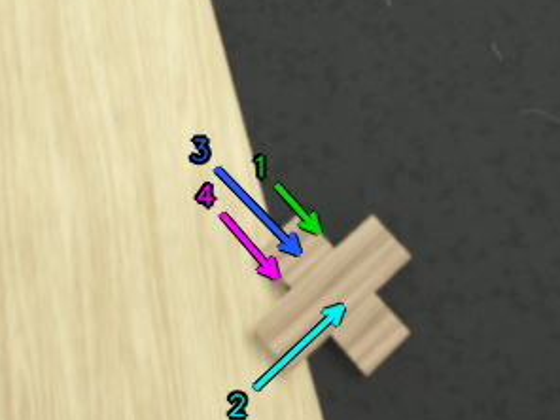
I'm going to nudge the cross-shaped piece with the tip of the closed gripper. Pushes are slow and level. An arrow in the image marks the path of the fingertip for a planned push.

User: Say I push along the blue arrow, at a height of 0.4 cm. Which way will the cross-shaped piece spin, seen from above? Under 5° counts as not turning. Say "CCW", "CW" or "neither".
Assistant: neither
